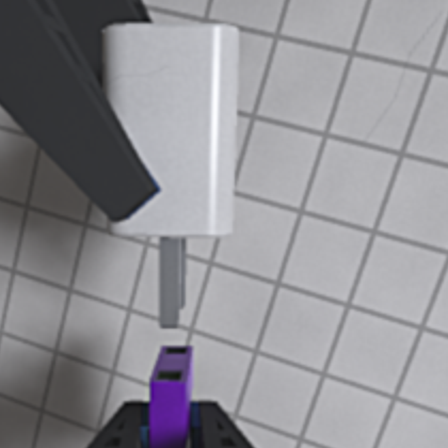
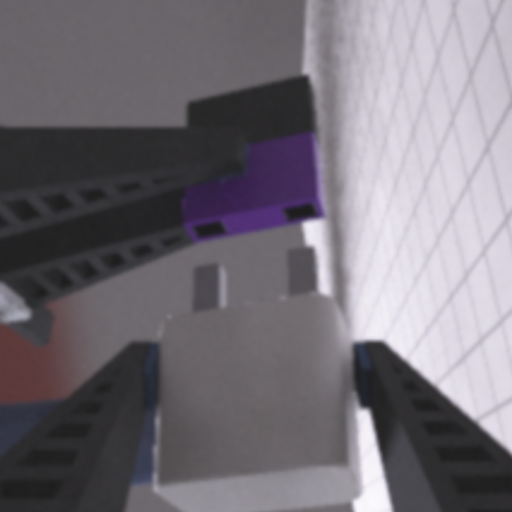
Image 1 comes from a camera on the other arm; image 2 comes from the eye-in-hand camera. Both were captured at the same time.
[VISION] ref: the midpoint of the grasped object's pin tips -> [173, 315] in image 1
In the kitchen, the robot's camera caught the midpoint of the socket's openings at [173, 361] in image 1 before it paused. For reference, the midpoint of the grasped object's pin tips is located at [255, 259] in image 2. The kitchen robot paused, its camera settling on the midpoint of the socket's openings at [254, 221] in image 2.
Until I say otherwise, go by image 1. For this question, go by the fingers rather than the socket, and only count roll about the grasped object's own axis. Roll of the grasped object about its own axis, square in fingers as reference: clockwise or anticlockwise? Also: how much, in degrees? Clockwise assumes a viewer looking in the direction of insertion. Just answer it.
Anticlockwise, 16 degrees

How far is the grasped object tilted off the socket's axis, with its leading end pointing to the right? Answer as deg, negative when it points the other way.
0

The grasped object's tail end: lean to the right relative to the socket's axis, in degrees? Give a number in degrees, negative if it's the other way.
0

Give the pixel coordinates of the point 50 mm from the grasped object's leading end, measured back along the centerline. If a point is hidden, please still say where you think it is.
[175, 71]

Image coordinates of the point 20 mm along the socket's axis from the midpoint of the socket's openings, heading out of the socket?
[173, 275]

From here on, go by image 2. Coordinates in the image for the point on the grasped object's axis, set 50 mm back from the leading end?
[261, 469]

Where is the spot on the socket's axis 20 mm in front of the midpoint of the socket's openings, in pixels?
[256, 293]

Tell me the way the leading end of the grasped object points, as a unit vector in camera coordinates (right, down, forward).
[-0.04, -0.89, 0.46]

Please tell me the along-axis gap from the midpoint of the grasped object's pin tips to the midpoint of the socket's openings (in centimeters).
1.09 cm

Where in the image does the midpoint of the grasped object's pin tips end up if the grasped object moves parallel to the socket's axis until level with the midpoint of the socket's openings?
[254, 221]

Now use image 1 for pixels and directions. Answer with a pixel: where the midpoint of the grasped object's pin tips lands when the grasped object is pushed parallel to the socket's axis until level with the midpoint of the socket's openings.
[173, 362]

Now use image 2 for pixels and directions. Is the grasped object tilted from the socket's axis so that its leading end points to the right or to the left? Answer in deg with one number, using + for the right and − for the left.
0

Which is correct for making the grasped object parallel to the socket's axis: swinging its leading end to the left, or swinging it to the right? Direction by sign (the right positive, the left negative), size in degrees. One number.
0
